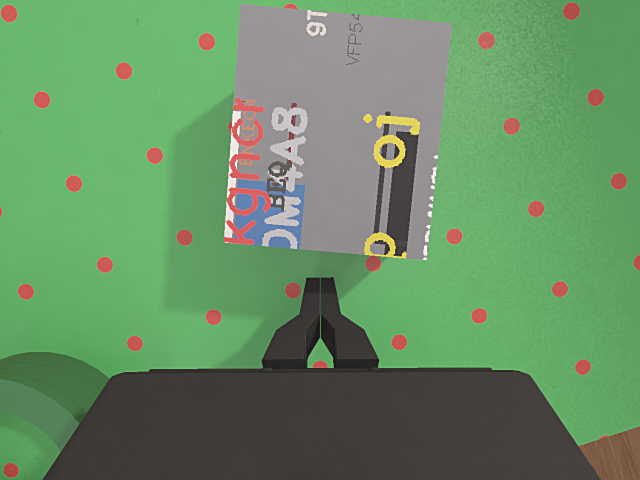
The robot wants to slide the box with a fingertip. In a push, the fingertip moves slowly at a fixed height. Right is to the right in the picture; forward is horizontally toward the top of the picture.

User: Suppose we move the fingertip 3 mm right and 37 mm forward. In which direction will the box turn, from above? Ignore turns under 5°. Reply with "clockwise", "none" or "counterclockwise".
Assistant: none
